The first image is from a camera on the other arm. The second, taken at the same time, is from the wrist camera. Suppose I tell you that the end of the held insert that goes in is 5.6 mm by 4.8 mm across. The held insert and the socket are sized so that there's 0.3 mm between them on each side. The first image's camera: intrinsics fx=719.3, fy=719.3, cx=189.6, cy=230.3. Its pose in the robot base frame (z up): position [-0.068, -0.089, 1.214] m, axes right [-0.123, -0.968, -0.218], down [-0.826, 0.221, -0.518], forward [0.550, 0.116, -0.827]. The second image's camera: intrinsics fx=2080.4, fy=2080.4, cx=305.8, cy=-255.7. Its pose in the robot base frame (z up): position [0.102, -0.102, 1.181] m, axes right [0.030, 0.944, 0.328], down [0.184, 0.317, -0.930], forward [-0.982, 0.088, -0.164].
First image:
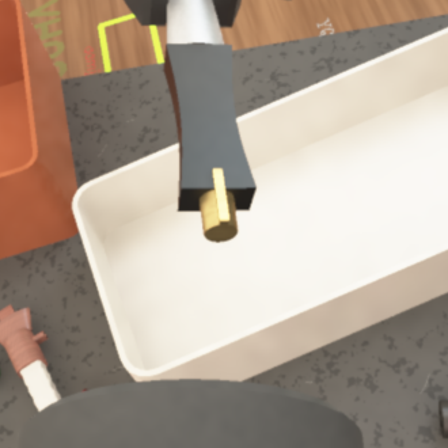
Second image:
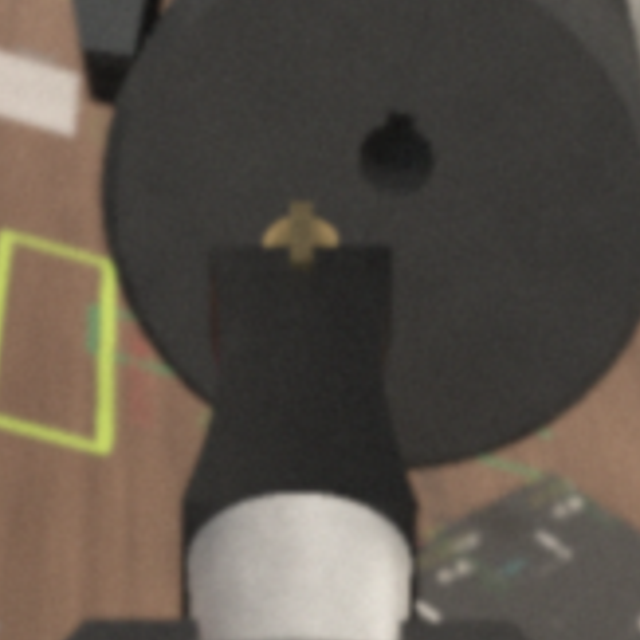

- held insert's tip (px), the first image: (221, 233)
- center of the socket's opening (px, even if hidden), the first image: (184, 425)
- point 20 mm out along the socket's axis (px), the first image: (185, 278)
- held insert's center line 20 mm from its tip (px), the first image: (206, 121)
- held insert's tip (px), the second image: (301, 252)
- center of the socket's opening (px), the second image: (395, 160)
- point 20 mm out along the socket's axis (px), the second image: (380, 270)
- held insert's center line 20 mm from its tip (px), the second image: (300, 412)
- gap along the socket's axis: 25.4 mm
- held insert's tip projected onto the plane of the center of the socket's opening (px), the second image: (333, 115)
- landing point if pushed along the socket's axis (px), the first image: (226, 418)
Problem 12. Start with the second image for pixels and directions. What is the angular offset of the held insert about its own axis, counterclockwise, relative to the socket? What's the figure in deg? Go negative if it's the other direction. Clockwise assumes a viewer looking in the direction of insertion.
6
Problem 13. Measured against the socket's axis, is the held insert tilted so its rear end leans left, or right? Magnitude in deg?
5 degrees right
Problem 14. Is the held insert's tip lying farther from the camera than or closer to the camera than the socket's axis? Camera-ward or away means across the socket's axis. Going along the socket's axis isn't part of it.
closer
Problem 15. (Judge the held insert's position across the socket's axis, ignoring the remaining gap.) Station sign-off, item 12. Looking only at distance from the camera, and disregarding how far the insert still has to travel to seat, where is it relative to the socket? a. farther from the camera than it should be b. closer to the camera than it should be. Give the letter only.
b
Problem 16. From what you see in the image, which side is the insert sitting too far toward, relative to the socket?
The left
